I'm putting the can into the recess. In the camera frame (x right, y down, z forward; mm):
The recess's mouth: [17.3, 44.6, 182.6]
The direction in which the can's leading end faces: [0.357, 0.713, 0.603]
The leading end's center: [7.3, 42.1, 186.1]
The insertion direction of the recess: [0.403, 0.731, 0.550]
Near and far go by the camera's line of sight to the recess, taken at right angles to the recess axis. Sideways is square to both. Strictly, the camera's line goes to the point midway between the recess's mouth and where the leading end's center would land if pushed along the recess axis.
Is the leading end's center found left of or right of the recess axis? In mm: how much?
left, 6.9 mm

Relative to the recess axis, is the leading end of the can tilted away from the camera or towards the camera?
away

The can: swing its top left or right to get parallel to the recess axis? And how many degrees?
left, 1.5°

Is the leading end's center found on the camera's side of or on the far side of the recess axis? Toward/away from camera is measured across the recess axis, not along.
far side
